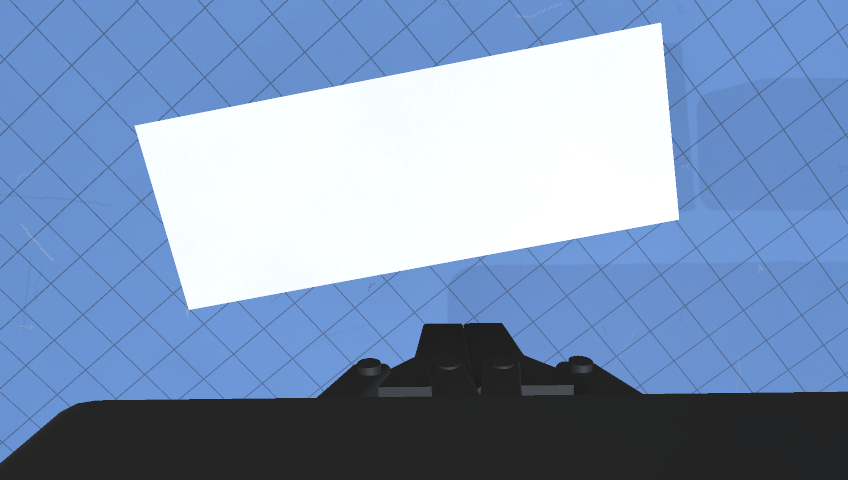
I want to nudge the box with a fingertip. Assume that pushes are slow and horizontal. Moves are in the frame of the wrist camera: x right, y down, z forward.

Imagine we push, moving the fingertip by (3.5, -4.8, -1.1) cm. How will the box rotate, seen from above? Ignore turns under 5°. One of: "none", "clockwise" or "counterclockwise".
counterclockwise

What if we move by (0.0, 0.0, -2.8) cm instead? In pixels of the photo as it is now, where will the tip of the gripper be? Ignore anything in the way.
(472, 386)

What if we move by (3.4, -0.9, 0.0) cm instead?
(600, 321)
